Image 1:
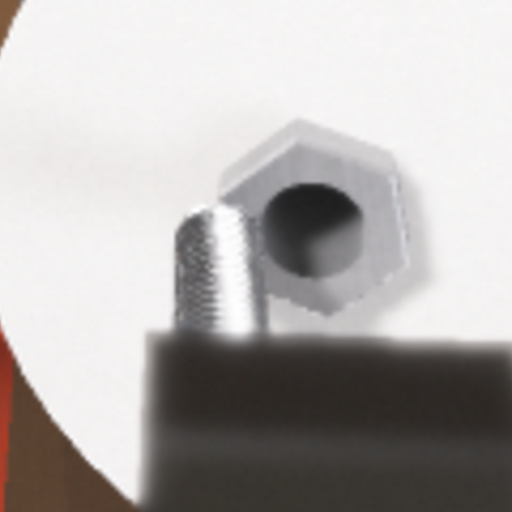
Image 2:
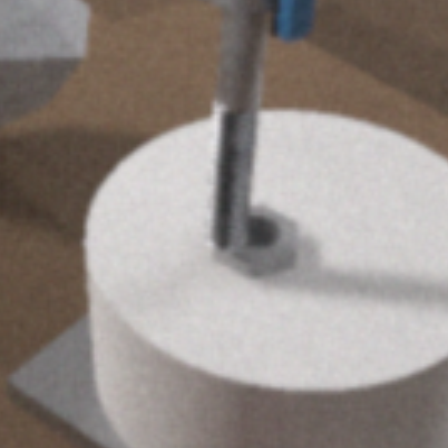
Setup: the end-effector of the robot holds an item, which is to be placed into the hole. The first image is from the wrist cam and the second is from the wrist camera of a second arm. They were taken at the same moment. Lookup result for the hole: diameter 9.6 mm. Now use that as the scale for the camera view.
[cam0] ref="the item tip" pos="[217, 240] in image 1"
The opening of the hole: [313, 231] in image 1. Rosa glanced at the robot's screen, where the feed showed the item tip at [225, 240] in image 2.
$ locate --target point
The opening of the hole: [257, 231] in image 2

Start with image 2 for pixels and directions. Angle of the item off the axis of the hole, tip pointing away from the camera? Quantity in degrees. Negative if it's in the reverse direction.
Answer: -6.2

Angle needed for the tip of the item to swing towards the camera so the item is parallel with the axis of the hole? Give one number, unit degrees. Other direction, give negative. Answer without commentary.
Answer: -6.2

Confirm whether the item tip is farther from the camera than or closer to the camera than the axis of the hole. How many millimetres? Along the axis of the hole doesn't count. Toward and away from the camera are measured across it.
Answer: 5.9 mm closer
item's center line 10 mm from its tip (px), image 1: [219, 298]
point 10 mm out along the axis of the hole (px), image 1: [308, 292]
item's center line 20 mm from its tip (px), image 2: [234, 146]
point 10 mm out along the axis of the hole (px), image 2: [259, 190]
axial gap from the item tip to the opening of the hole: 2.3 mm
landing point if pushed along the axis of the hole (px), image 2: [225, 250]
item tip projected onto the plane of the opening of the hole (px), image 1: [220, 227]
